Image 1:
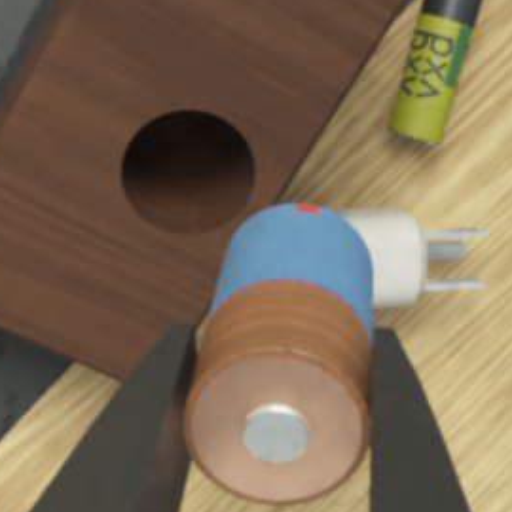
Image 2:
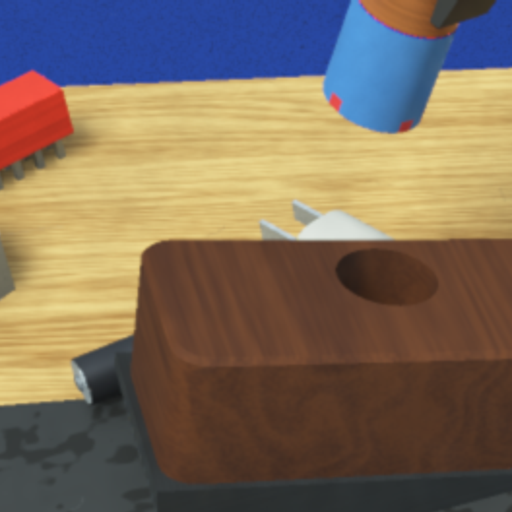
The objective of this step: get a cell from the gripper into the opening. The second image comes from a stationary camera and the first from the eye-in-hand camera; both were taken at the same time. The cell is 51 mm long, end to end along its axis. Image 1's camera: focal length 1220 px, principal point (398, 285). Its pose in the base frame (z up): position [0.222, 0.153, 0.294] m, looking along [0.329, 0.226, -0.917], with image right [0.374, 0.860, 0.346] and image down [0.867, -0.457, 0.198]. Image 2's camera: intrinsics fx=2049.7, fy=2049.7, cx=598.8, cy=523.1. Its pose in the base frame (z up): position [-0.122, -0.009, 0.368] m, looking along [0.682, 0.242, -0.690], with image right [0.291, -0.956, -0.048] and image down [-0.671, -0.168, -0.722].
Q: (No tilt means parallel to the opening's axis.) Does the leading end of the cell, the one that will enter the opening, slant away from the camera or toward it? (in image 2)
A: away

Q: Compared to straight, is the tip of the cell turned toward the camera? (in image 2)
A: No

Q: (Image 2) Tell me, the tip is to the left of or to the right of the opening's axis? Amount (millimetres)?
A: 11.2 mm left

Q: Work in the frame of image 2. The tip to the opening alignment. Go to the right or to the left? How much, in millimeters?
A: 11.2 mm right

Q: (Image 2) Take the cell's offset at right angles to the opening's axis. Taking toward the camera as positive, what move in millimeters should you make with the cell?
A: 12.5 mm

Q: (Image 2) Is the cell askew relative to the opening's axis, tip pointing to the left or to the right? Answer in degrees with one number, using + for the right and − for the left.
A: -9
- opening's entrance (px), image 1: (189, 173)
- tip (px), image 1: (298, 271)
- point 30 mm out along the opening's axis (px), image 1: (198, 232)
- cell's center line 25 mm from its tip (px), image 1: (289, 341)
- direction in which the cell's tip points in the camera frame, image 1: [-0.01, -0.45, 0.89]
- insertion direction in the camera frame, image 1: [-0.20, -0.43, 0.88]
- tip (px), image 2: (372, 101)
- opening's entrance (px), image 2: (387, 276)
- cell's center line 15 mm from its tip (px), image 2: (390, 52)
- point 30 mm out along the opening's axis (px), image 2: (405, 176)
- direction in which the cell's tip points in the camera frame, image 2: [-0.37, 0.66, 0.66]
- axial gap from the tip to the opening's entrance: 42.2 mm
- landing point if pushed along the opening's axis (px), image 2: (349, 244)
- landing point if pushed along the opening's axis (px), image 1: (271, 184)
